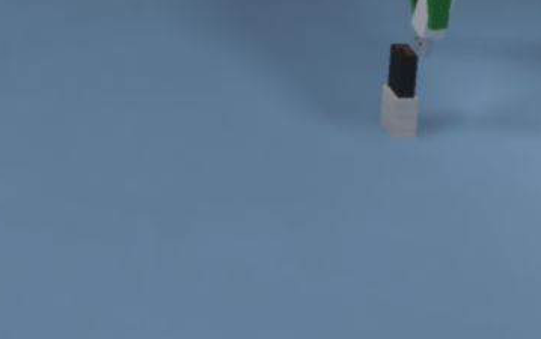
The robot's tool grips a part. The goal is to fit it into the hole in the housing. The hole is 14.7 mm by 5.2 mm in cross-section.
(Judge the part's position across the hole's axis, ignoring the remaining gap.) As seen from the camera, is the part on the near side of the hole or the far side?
near

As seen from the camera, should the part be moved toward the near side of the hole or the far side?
far

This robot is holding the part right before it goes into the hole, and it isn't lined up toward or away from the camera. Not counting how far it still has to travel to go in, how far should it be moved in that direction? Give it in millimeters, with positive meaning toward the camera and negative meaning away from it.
-5.8 mm

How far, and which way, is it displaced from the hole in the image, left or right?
7.0 mm right

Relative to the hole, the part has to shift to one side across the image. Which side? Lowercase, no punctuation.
left

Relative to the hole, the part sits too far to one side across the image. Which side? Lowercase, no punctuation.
right

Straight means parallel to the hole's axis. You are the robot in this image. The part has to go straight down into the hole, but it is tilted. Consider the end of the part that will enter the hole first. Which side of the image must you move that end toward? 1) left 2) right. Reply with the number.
2

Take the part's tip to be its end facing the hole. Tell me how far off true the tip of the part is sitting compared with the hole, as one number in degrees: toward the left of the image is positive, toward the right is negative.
11°

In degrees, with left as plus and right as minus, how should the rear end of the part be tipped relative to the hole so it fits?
+11°
